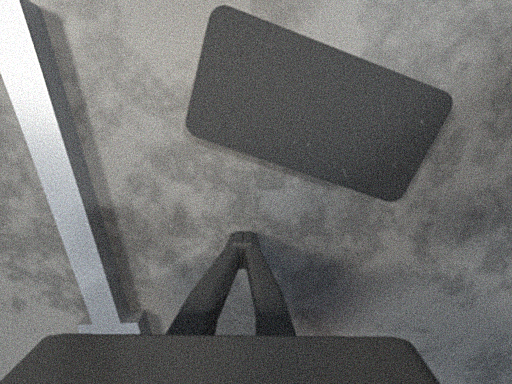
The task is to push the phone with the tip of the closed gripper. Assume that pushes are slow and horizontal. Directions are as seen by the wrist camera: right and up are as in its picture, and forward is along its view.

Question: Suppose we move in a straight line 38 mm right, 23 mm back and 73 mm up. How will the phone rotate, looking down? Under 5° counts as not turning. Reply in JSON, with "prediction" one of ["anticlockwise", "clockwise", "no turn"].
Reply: {"prediction": "no turn"}

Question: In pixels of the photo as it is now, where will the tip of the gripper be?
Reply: (301, 136)

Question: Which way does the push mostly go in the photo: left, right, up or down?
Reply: up

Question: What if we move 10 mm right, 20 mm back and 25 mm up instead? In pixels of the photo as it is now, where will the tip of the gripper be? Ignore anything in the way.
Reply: (258, 211)

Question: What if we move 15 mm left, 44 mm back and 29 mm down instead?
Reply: (211, 316)

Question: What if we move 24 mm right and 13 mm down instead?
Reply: (276, 261)
